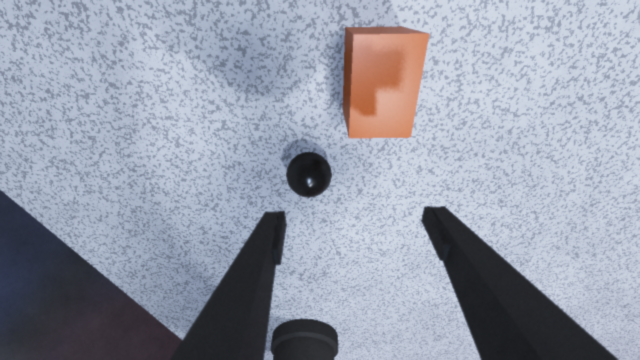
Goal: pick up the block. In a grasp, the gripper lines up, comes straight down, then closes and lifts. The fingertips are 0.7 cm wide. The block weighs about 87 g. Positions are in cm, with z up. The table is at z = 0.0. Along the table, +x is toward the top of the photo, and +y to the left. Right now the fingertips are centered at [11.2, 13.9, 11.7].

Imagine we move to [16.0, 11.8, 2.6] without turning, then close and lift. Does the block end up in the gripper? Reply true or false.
true

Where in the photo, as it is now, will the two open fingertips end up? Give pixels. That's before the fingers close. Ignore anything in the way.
[334, 45] and [425, 41]
